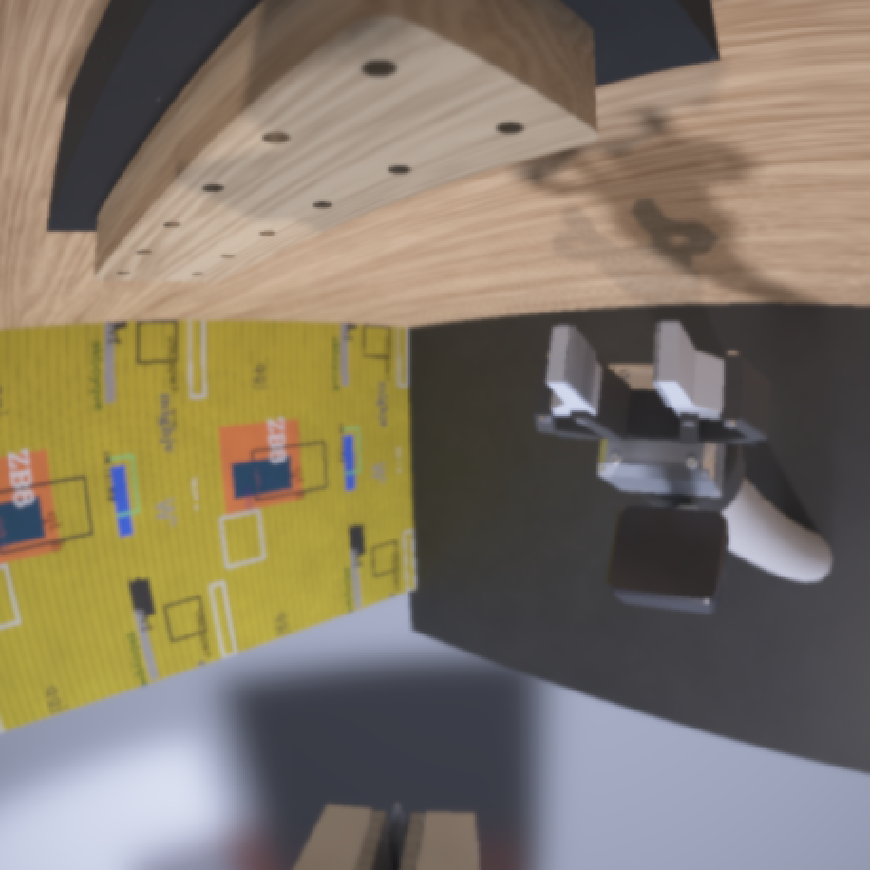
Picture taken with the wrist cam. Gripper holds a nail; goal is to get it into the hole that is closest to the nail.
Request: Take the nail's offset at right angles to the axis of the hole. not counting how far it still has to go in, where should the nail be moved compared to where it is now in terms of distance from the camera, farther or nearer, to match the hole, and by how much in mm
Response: farther, 3.0 mm
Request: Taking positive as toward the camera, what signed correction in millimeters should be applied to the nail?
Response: -3.0 mm
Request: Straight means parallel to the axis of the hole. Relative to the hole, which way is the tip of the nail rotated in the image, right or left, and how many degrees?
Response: Right, 2 degrees
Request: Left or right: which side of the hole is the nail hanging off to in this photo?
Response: left
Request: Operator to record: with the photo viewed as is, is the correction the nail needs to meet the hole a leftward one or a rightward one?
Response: Rightward
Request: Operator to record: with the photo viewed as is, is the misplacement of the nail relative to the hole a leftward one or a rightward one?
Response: Leftward
